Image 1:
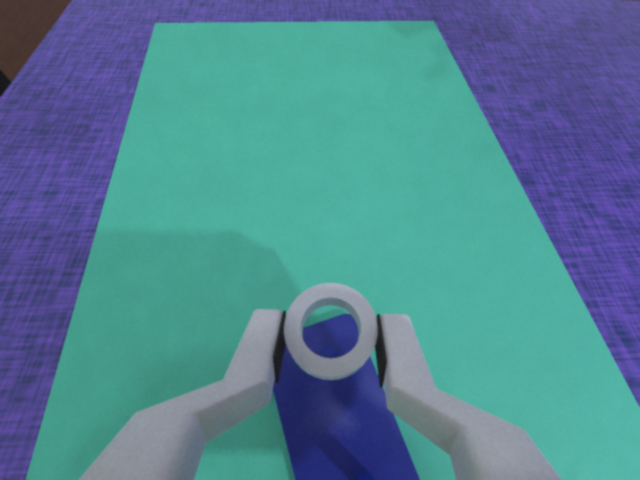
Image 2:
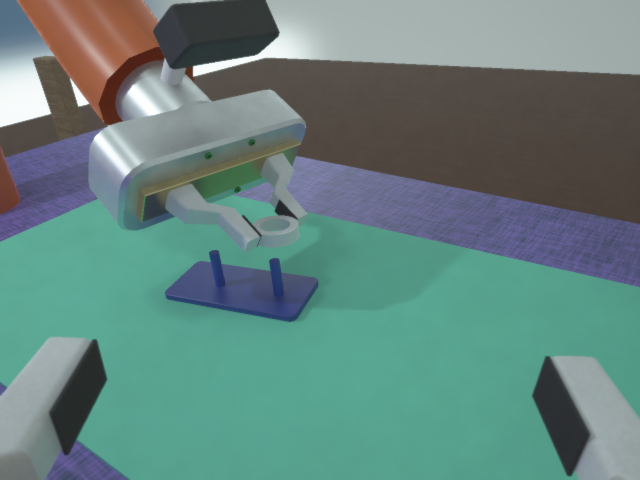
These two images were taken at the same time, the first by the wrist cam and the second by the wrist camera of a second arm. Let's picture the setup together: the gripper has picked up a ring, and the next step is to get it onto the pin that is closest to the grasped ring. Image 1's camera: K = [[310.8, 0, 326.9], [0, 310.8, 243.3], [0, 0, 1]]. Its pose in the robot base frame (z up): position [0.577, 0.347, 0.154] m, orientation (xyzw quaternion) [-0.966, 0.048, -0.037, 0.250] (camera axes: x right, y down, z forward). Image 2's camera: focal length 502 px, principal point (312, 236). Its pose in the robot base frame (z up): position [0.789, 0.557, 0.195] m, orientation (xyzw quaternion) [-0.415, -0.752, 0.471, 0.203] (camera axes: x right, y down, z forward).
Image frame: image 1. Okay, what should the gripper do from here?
Tilt the ring's rear end 2.8 deg to the right, pivoting on its lower end. Then guide it straight on.

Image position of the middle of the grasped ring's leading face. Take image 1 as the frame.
(330, 332)

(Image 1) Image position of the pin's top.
(329, 355)

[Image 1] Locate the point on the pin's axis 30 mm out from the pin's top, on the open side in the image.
(335, 337)

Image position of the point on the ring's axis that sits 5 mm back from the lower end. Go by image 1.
(330, 329)

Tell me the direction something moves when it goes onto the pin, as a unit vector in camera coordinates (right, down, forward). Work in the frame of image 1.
[-0.05, 0.49, 0.87]

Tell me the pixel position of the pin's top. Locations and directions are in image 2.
(274, 260)

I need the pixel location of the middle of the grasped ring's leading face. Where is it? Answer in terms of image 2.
(276, 237)

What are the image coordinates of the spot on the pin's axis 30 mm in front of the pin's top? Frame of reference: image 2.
(268, 218)

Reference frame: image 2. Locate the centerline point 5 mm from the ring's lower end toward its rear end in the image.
(275, 229)

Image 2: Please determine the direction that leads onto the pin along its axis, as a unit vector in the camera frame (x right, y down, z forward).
[0.08, 0.88, 0.47]

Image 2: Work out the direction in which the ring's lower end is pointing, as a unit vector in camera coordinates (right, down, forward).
[0.05, 0.89, 0.44]

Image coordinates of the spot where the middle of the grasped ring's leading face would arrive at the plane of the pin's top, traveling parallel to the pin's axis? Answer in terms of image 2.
(279, 262)

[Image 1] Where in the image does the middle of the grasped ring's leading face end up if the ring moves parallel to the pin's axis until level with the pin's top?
(327, 344)

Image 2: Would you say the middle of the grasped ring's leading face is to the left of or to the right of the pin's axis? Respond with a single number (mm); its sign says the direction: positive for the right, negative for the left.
3.1

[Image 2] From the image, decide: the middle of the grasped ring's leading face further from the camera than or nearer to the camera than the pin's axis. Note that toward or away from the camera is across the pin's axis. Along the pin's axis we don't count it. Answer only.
Nearer
